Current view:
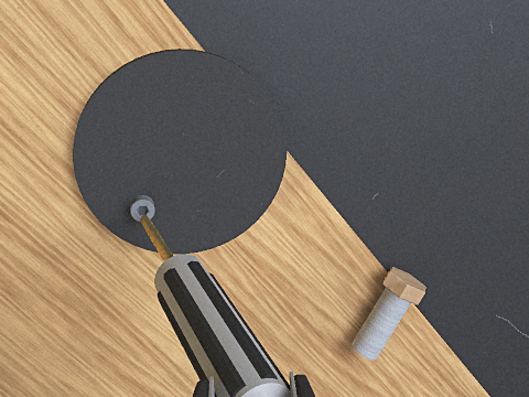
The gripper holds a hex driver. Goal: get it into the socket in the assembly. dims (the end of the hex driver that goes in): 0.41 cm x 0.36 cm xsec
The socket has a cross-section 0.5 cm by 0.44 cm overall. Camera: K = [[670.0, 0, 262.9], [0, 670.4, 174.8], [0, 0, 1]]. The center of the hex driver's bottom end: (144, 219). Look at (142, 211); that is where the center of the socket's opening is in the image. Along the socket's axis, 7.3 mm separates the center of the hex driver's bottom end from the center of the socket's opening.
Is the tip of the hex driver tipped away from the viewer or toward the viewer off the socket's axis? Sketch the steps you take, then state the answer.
Tip at (144, 219)
50 mm back along its center line: (180, 278)
If it were straight, that would be at (149, 275)
The difference has a component of 9.0 px away from the viewer
At about 2.52 px/mm, that's 9.0 / 2.52 = 3.6 mm
Its tail end leans asin(3.6 / 50) = 4° that way, so its tip points toward the viewer
=> Toward
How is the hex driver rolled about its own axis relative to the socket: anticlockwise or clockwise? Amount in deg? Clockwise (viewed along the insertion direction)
Hard to tell from this view: probably between 0 deg and 29 deg anticlockwise. I'd look again from closer, or from another side.
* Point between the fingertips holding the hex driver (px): (252, 395)
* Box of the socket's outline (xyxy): [137, 206, 148, 216]
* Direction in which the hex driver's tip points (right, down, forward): [-0.41, -0.37, 0.84]
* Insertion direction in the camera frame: [-0.20, -0.33, 0.92]
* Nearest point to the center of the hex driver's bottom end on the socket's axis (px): (143, 217)
